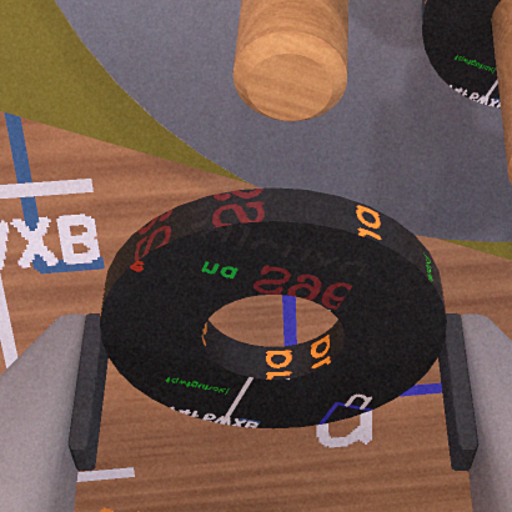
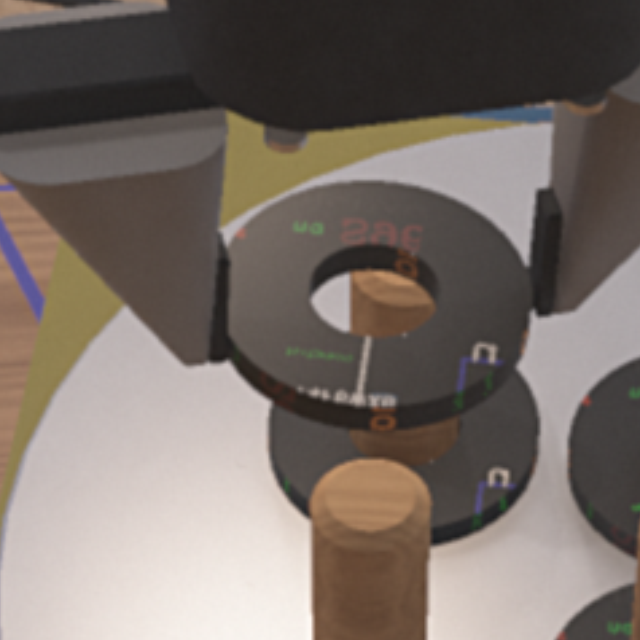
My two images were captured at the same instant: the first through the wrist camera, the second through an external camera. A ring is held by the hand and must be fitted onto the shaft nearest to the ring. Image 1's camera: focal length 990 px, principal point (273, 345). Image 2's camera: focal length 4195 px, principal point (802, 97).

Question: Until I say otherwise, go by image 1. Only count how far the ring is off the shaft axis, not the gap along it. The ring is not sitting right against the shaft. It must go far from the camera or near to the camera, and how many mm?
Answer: Near to the camera, by 1.1 mm.

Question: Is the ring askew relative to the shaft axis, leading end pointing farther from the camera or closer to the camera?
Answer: Farther

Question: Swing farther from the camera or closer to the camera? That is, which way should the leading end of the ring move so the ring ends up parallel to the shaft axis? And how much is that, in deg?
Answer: Closer, 1.7 degrees

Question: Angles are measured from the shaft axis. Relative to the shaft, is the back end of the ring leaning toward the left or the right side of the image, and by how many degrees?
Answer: Toward the right side, 3.0 degrees
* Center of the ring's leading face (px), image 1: (273, 305)
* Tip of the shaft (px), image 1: (289, 88)
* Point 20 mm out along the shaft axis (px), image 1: (282, 199)
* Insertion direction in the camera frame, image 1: [0.05, -0.82, 0.56]
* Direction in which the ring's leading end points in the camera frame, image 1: [0.00, -0.81, 0.59]
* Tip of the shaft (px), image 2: (370, 495)
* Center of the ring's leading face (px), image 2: (372, 317)
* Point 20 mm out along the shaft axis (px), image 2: (371, 393)
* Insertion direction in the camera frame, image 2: [-0.08, 0.71, 0.70]
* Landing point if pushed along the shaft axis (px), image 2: (371, 502)
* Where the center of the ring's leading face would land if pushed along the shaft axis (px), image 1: (287, 94)
